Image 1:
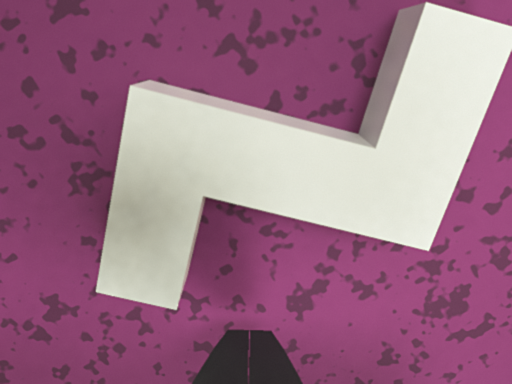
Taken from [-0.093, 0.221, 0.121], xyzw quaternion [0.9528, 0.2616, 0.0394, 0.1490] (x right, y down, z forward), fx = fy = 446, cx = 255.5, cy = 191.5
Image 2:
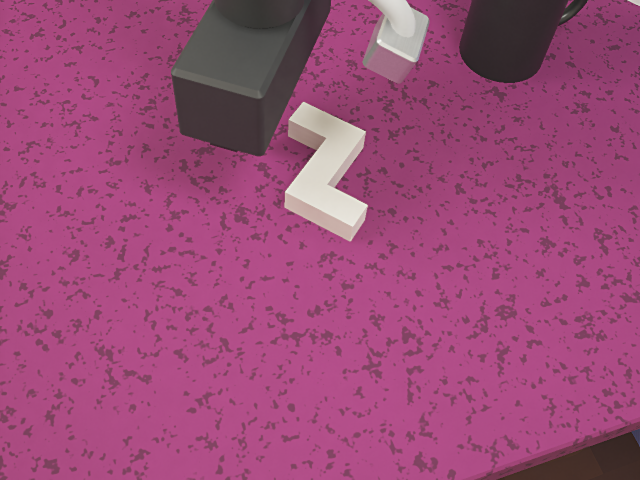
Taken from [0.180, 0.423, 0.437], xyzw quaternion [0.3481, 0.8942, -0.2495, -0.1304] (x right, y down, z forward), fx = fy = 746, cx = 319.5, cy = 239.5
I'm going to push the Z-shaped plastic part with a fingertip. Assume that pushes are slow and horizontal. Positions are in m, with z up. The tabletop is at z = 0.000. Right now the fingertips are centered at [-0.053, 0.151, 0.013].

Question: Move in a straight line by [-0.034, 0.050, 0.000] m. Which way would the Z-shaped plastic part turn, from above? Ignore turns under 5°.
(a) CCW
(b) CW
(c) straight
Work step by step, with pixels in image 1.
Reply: The push goes from [249, 344] to [233, 135].
In image 1, it goes mostly up.
The center of mass is at [285, 163].
The push's line passes left of the center of mass.
Pushing up, left of the center of mass, turns it clockwise.
Answer: b

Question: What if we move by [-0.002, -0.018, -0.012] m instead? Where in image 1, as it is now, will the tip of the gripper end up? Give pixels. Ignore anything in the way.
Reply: [215, 358]
